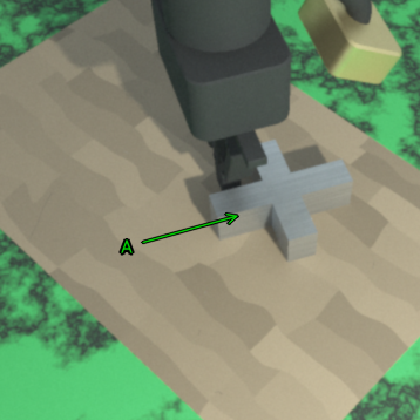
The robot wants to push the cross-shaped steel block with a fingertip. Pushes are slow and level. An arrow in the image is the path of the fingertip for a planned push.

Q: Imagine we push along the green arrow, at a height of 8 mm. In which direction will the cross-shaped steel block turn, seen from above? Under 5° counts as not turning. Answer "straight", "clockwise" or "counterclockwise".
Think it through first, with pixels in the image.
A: The push goes from (142, 242) to (236, 216).
In the image, it goes mostly right.
The center of mass is at (281, 199).
The push's line passes through the center of mass.
Pushing right, through the center of mass, slides it with almost no turn.
Answer: straight
